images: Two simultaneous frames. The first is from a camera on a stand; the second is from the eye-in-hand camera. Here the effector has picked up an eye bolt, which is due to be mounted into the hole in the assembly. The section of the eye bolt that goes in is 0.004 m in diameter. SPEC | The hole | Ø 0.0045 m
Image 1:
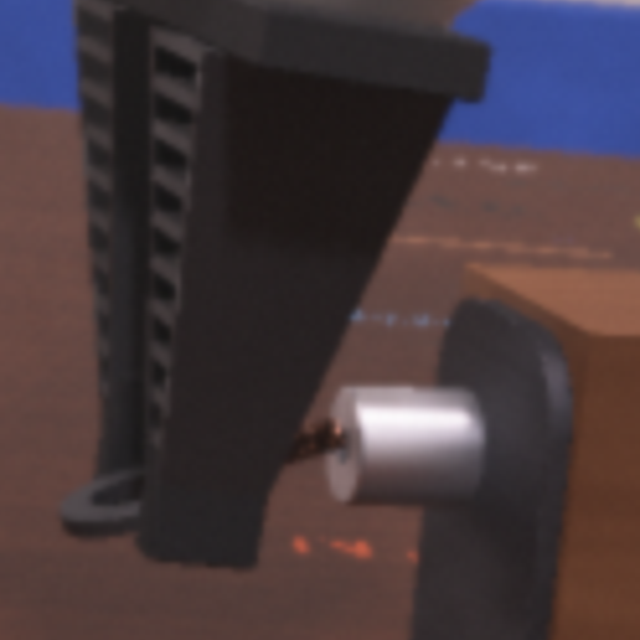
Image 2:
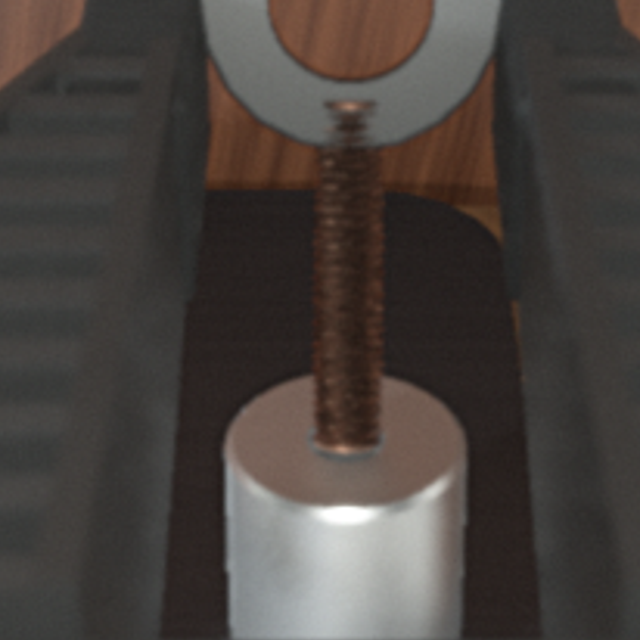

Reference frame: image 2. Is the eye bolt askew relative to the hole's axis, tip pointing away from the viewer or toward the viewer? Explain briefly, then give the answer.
If it were straight, the eye bolt would be seen about 54° from end-on
It's seen about 73° from end-on
Its back end leans 73 - 54 = 19° away from the viewer, so its tip points toward the viewer
Answer: toward
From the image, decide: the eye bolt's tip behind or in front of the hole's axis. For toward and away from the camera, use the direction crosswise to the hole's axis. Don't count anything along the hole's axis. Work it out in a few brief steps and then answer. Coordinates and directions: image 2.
Image 2: tip at (347, 443), hole at (345, 438)
Image 1: tip at (338, 433), hole at (343, 446)
Let g be the gap along the axis, d the offset away from image 2's camera, and s the offset to the right in image 2
s ≈ 0.1 mm
In image 2 it looks -0.3 mm out along the axis: 0.81 g + 0.59 d = -0.3
In image 1 it looks -1.4 mm across the axis (down is positive): 0.98 d - 0.22 s = -1.4
Solving: g = 0.7 mm, d = -1.4 mm
Answer: in front
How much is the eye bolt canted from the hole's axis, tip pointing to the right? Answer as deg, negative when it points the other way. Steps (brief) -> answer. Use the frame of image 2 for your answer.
Tip at (347, 443)
20 mm back along its center line: (350, 89)
If it were straight, that would be at (347, 129)
The difference has a component of 2.8 px to the right
At about 18.63 px/mm, that's 2.8 / 18.63 = 0.2 mm
Its back end leans asin(0.2 / 20) = 1° that way, so its tip points to the left
Answer: -1
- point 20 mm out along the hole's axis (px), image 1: (174, 441)
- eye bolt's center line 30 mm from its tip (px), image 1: (90, 513)
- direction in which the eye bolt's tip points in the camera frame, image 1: [0.93, -0.32, 0.18]
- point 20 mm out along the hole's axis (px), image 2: (346, 128)
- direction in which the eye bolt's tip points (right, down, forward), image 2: [-0.01, 0.99, 0.10]
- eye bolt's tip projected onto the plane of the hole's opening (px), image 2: (347, 454)
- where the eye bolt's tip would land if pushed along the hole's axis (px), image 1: (344, 433)
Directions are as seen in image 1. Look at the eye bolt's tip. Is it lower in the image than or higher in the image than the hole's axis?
higher
